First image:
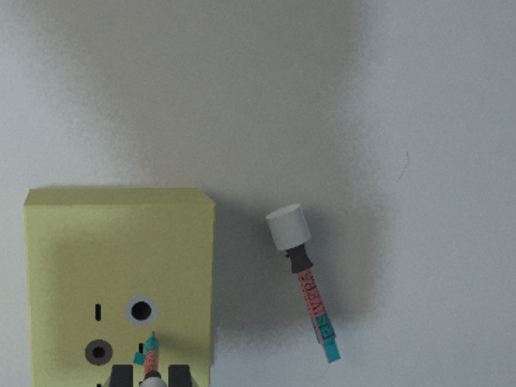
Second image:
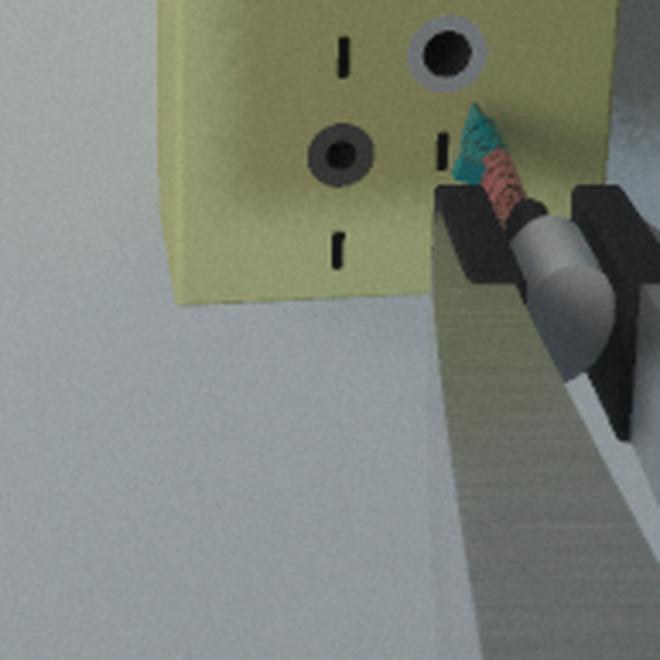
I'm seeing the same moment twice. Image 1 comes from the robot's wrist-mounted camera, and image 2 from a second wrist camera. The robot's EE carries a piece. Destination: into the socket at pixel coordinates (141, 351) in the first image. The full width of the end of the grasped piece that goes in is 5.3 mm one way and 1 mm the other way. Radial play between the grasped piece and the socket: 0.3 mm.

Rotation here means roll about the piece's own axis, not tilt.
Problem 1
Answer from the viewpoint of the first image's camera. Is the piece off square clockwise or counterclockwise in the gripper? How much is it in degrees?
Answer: 17° clockwise
